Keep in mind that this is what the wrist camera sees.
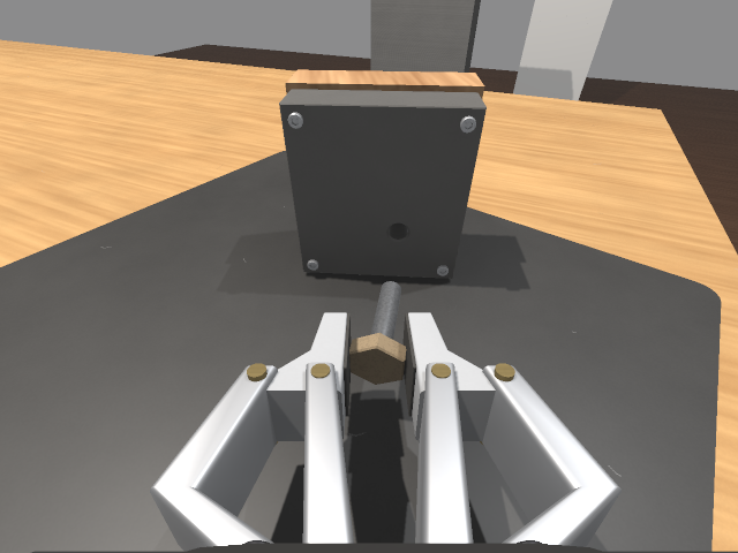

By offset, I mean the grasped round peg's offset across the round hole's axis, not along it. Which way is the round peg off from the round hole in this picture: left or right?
left
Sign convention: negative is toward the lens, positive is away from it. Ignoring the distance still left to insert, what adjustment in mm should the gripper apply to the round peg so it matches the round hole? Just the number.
-2
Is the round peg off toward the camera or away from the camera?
away from the camera
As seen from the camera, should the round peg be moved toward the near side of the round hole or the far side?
near
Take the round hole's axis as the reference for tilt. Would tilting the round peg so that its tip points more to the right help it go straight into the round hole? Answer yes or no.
no
